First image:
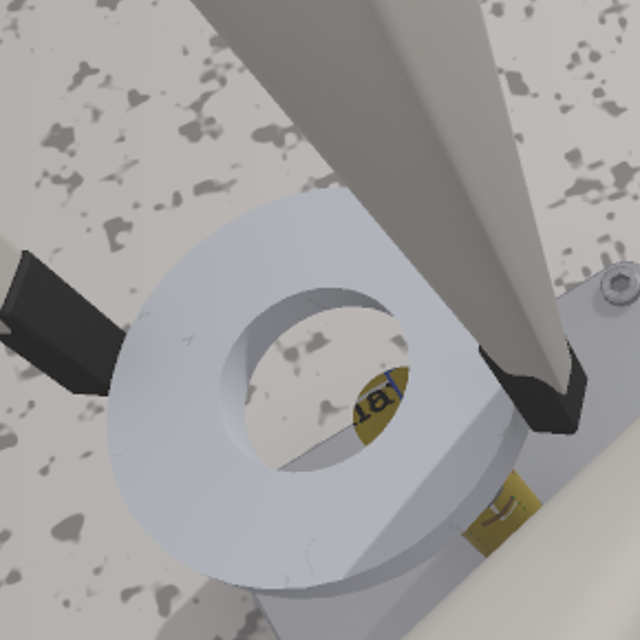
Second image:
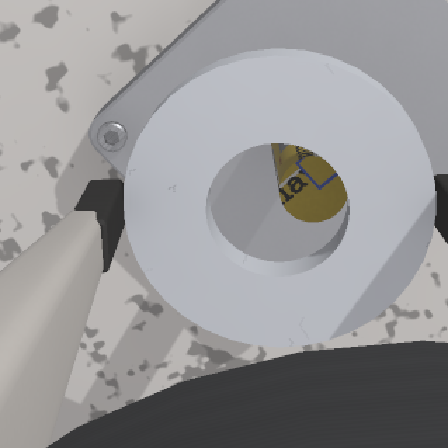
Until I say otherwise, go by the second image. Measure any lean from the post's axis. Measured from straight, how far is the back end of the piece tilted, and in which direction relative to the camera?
2°, away from the camera
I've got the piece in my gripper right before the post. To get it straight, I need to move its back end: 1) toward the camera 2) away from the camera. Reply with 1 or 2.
1
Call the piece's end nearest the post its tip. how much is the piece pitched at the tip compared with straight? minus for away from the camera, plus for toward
+2°
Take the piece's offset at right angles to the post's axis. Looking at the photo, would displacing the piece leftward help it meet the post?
No
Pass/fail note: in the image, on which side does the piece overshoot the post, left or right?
Left
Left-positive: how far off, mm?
6 mm
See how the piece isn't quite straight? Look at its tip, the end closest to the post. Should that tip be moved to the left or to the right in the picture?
Left
